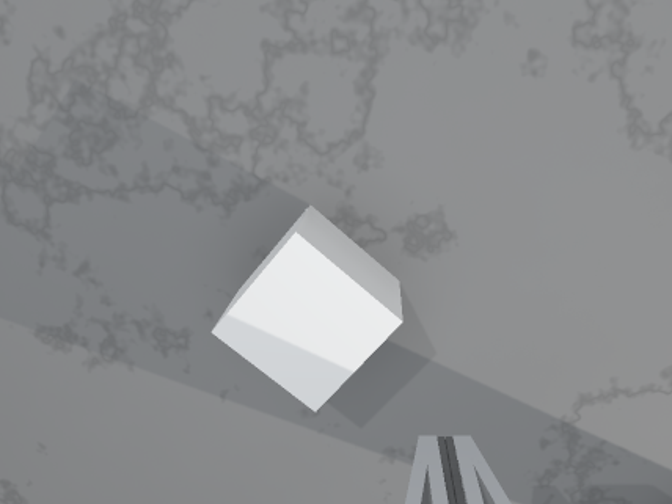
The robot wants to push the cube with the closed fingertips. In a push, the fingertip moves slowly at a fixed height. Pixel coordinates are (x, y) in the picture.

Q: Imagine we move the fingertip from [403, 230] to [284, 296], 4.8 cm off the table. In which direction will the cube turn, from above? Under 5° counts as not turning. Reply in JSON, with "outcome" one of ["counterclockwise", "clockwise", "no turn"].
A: {"outcome": "counterclockwise"}
